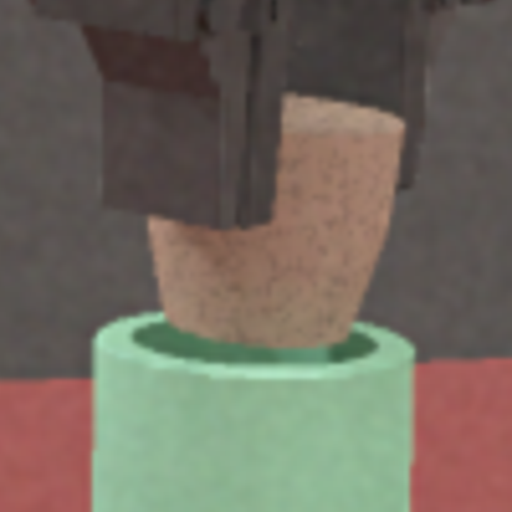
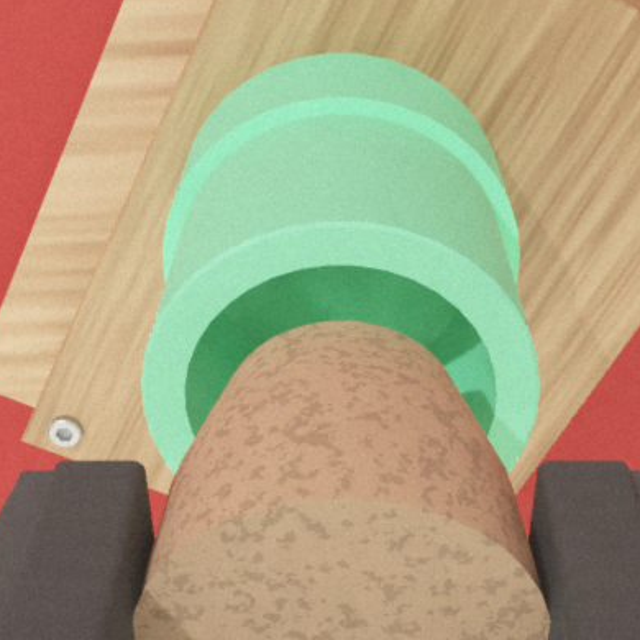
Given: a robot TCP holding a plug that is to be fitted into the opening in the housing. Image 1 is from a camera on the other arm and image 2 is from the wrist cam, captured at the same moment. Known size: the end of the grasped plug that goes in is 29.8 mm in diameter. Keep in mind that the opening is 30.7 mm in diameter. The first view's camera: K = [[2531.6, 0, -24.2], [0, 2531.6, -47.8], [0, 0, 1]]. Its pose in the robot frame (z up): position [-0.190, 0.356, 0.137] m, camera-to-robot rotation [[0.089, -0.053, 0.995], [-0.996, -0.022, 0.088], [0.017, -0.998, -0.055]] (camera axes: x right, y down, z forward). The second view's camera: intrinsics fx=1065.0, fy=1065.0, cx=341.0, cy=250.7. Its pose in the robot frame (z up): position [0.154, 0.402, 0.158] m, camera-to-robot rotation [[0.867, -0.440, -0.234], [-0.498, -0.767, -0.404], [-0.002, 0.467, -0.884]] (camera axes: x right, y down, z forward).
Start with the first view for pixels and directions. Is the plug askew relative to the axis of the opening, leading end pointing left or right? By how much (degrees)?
4° left
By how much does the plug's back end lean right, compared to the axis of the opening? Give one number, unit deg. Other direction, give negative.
4
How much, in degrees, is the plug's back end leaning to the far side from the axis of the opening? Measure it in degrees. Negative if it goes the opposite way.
-2
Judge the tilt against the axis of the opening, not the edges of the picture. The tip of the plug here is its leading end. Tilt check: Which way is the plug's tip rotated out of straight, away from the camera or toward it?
The tip is rotated 2° away from the camera.
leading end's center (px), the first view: (256, 324)
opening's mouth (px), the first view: (253, 340)
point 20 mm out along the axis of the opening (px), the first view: (257, 180)
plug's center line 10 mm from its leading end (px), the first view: (263, 244)
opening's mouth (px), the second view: (340, 401)
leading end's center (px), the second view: (341, 416)
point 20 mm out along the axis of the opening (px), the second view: (340, 546)
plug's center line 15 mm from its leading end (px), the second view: (341, 533)
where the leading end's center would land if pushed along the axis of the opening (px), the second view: (341, 403)
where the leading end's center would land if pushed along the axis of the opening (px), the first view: (255, 340)
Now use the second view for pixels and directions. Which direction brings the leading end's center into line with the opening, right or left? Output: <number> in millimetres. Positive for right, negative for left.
-0.1
